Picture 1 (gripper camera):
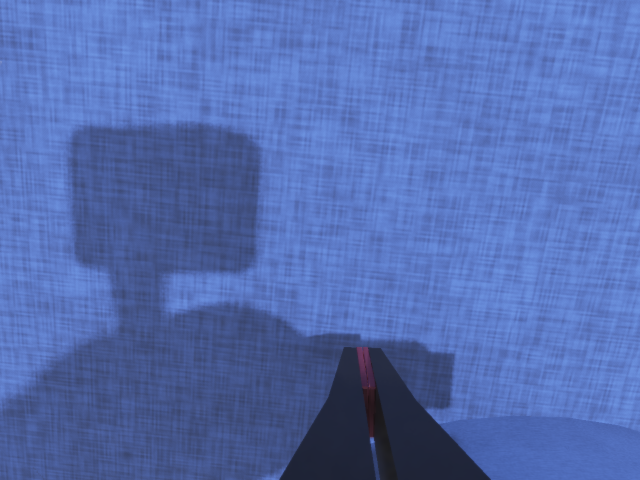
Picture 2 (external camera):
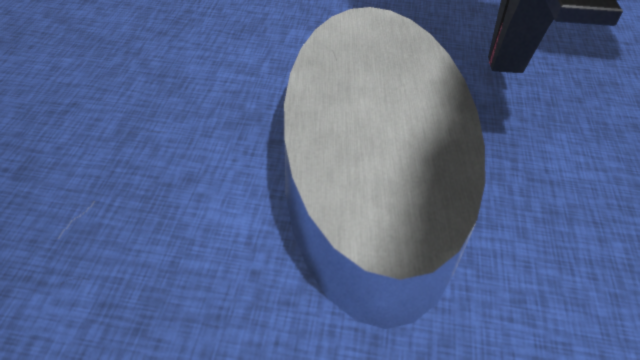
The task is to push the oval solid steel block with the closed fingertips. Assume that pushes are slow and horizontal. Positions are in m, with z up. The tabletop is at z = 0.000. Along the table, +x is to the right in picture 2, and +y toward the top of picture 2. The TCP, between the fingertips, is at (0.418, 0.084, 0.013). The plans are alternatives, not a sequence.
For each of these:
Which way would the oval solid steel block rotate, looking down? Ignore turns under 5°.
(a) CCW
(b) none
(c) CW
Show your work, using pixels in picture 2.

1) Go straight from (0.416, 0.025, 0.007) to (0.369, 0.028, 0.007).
Center of mass: (376, 136)
Path: (530, 162) to (416, 153)
The line of the push goes through the center of mass.
That leaves almost no lever to turn it.
Answer: b

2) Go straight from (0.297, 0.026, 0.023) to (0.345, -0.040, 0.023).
Center of mass: (376, 136)
Path: (235, 123) to (374, 276)
Looking along the push, its line passes 0.047 m right of the center of mass.
Pushing on the right turns it counterclockwise.
Answer: a
